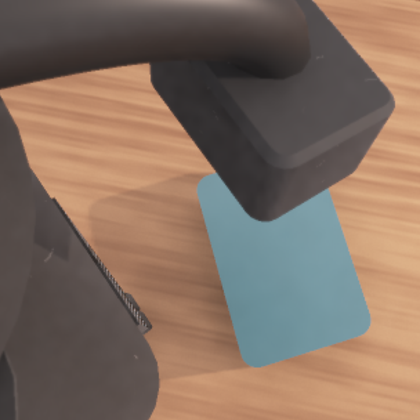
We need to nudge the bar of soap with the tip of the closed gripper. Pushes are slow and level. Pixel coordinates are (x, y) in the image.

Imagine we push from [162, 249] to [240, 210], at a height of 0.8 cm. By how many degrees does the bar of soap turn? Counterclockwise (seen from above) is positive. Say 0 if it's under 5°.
-23
